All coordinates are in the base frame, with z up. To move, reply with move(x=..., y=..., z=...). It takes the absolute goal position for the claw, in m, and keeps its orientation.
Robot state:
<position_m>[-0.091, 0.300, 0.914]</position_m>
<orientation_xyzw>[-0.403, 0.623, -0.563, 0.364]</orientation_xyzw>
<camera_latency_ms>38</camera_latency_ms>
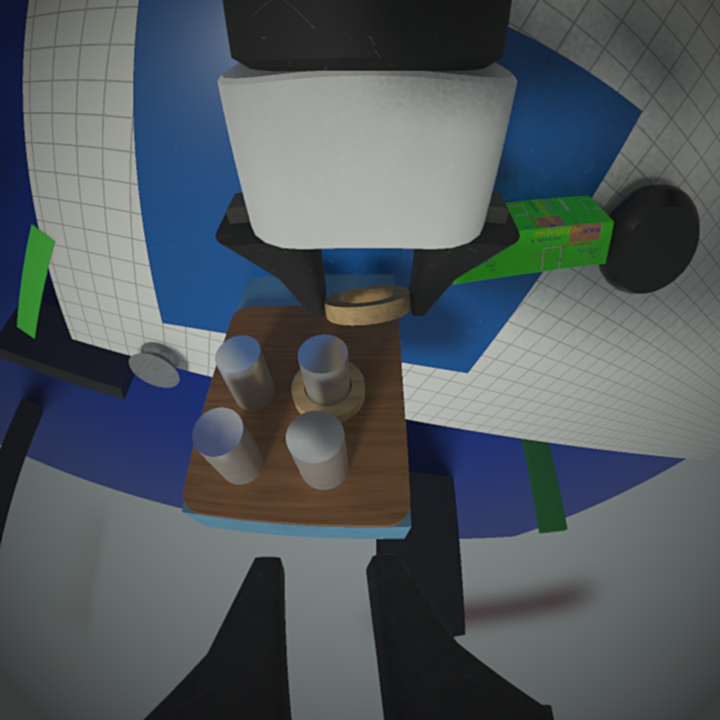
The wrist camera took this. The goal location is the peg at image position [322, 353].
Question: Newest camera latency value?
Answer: 38 ms
